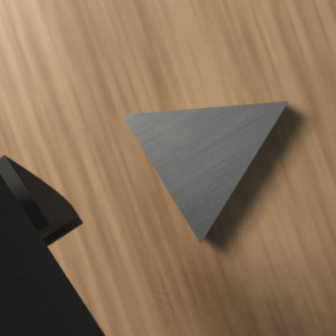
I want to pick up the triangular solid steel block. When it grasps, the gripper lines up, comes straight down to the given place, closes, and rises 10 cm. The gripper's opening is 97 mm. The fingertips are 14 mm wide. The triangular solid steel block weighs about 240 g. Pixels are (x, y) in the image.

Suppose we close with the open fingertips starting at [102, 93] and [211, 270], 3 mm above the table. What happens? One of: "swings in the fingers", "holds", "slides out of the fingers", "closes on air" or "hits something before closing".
holds
